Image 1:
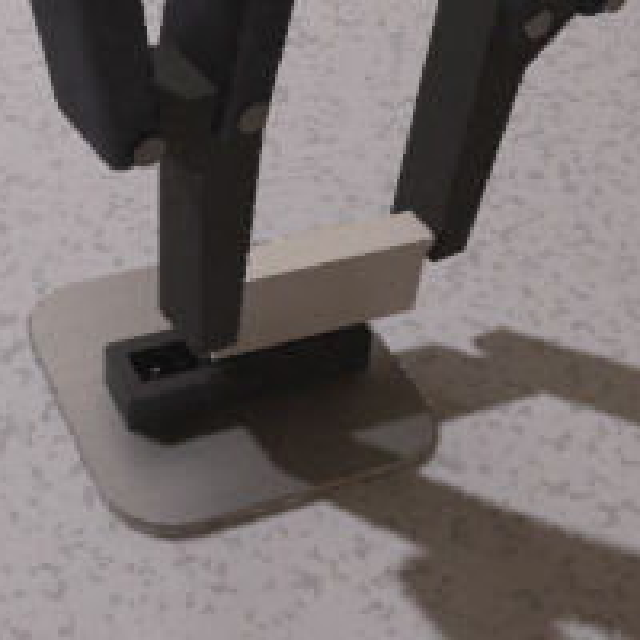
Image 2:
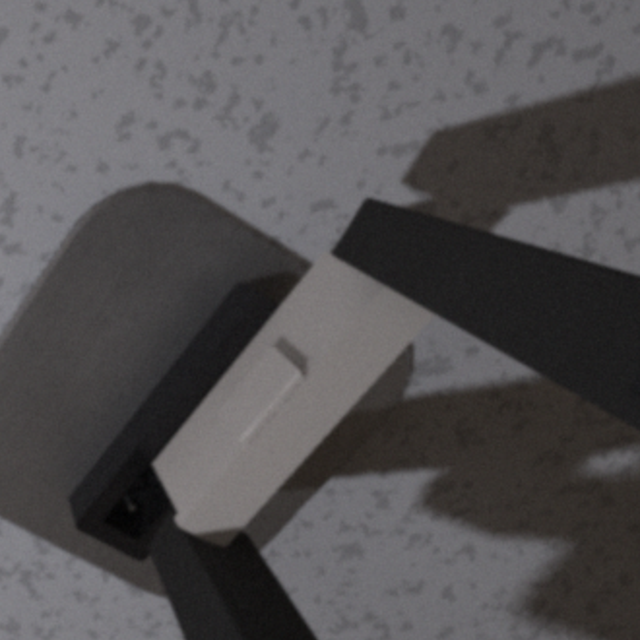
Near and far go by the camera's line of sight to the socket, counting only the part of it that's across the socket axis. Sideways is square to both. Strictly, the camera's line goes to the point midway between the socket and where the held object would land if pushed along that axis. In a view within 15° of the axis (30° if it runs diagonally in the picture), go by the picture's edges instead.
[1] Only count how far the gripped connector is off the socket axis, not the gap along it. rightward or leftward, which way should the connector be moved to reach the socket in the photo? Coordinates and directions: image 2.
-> leftward

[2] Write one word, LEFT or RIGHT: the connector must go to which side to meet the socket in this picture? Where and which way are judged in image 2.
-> LEFT

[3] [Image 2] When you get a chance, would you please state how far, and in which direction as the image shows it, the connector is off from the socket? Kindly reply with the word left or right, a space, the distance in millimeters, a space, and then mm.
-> right 11.4 mm

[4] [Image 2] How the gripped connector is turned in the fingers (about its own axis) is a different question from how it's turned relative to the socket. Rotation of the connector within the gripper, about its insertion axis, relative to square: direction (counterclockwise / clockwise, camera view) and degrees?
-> clockwise, 9°

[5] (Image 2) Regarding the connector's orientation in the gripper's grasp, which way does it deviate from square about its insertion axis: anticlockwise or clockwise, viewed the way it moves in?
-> Clockwise

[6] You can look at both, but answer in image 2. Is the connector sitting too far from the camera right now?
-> No

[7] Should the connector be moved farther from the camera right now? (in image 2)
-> Yes

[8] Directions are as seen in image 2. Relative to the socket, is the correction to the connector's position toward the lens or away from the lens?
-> Away from the lens
